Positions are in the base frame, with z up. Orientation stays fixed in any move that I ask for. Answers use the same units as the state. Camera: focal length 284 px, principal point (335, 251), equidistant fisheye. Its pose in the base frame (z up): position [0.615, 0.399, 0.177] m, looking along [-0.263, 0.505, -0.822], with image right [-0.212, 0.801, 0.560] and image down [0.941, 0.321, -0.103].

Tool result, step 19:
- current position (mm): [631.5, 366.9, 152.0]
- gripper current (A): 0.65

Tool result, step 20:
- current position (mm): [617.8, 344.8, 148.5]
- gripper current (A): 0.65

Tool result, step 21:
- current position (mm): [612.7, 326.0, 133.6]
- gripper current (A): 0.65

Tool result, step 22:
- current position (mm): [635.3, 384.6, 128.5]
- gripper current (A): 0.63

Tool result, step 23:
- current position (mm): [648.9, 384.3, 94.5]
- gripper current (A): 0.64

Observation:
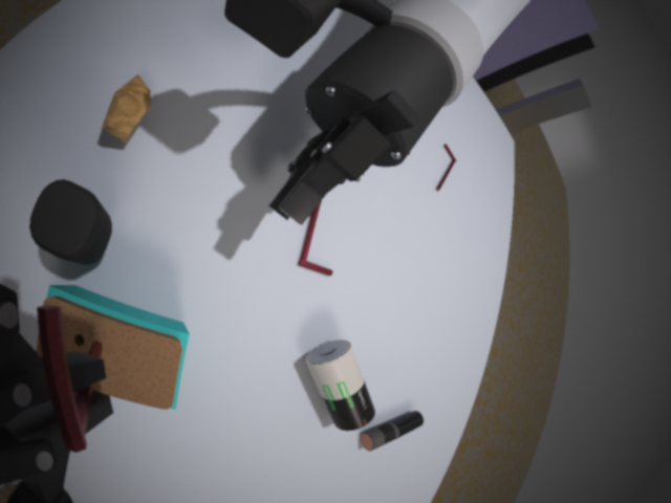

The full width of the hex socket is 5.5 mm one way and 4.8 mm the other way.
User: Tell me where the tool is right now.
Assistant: [648.9, 384.3, 94.5]

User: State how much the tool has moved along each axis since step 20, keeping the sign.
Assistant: [31.1, 39.5, -54.0]
